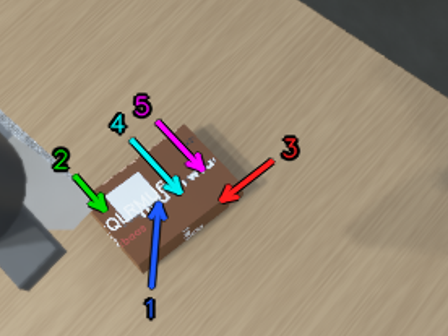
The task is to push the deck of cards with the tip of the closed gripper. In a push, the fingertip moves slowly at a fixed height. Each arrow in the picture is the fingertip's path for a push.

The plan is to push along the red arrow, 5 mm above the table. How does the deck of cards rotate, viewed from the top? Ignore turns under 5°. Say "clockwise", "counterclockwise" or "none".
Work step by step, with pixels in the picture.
The push goes from (271, 161) to (222, 199).
In the picture, it goes mostly left.
The center of mass is at (163, 197).
The push's line passes below the center of mass.
Pushing left, below the center of mass, turns it clockwise.
Answer: clockwise
